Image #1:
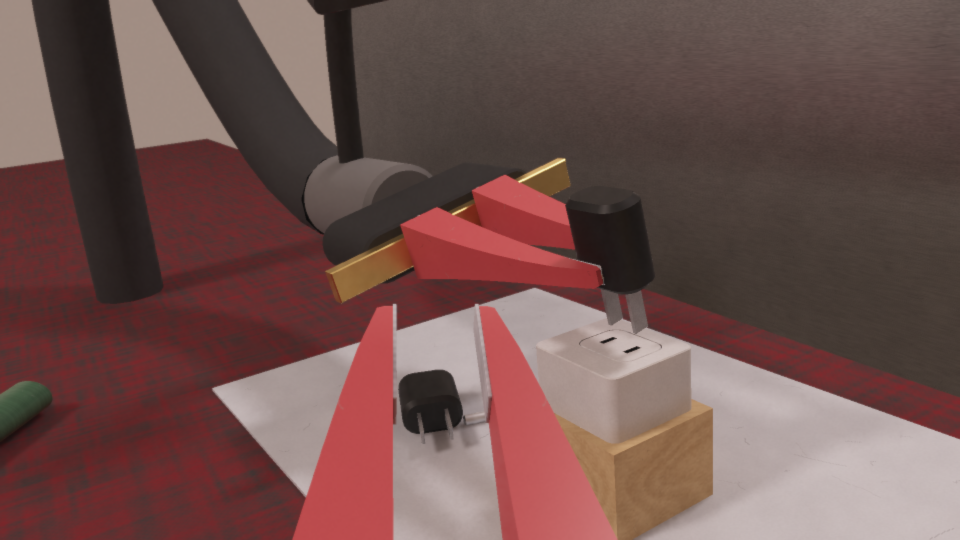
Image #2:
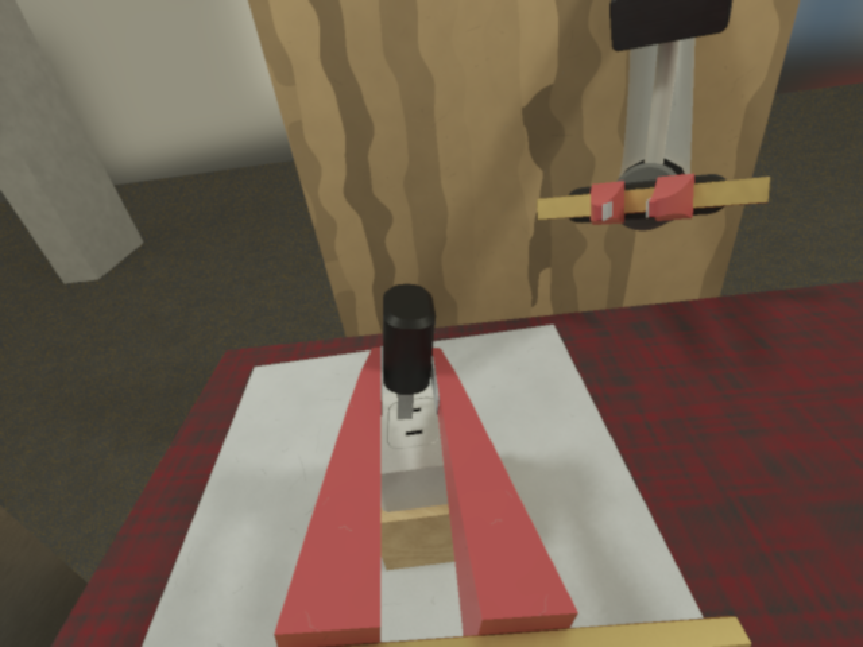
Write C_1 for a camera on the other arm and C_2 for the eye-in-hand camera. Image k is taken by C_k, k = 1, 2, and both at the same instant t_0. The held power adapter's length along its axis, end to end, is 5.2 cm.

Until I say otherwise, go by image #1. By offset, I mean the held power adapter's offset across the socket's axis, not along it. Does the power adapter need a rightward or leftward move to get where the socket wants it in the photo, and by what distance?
Leftward, 3 mm
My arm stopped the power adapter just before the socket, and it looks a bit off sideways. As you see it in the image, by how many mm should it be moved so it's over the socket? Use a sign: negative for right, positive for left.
+3 mm
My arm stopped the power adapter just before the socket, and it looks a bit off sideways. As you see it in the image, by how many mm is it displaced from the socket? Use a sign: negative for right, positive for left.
-3 mm
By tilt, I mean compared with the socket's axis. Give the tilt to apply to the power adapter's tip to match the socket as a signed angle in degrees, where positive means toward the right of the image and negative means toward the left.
-9°
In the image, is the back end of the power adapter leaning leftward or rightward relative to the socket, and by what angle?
Leftward, 9°
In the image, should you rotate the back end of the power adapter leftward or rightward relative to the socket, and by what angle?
Rightward, 9°
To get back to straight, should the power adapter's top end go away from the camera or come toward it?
Away
